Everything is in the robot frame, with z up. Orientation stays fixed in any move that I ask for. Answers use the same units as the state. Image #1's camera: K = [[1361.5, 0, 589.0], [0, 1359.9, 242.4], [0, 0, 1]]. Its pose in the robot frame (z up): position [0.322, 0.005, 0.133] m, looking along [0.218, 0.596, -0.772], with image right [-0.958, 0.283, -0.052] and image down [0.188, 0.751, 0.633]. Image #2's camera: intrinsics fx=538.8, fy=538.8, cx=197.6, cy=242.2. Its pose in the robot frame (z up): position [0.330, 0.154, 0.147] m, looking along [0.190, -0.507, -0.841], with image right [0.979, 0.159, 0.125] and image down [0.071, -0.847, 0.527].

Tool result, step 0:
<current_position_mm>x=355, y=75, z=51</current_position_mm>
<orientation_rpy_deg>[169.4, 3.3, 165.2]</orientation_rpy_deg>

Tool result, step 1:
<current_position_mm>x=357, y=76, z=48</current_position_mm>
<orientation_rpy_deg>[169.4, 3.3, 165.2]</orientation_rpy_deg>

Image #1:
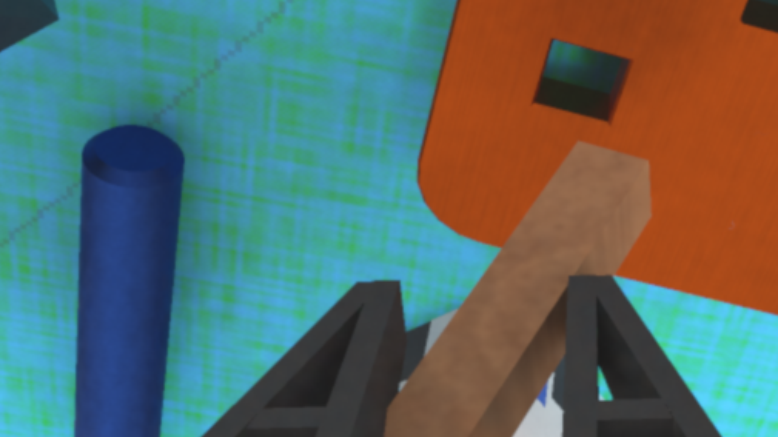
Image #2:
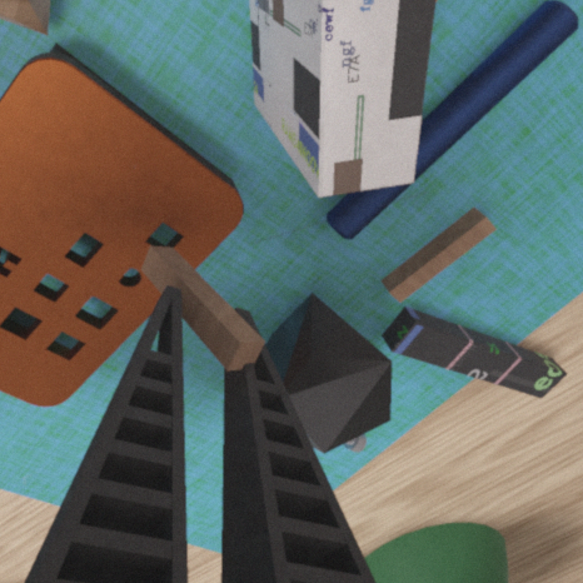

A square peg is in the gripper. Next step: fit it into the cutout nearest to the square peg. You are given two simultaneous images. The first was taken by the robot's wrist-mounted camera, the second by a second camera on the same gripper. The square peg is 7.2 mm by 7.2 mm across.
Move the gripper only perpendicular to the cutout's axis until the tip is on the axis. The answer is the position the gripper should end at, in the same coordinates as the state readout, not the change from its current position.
x=360, y=73, z=48

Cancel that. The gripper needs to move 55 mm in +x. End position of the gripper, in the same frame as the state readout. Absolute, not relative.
x=412, y=76, z=48

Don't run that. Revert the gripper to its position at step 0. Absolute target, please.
x=355, y=75, z=51

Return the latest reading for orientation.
[169.4, 3.3, 165.2]
